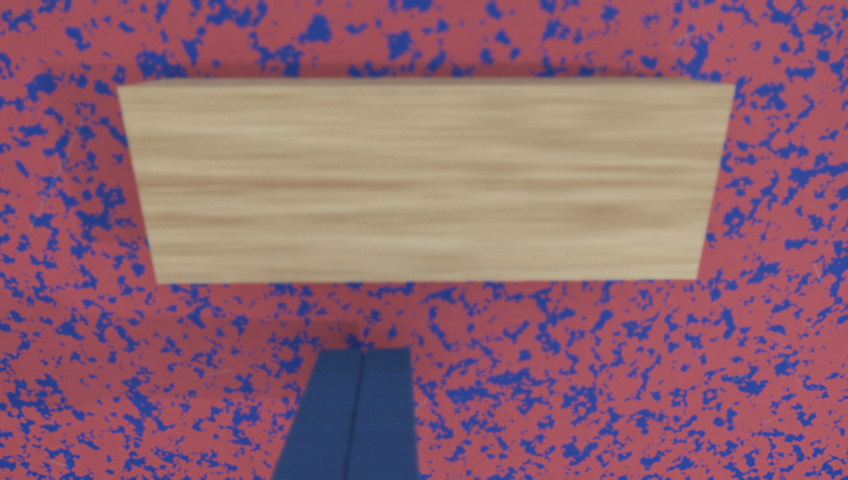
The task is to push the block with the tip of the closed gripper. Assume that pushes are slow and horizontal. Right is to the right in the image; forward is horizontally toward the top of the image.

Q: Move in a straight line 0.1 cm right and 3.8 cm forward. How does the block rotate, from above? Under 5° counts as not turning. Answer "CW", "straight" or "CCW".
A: CW

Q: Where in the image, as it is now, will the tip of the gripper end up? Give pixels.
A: (362, 189)

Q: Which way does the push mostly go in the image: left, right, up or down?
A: up

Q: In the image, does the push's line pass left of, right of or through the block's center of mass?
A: Left of it
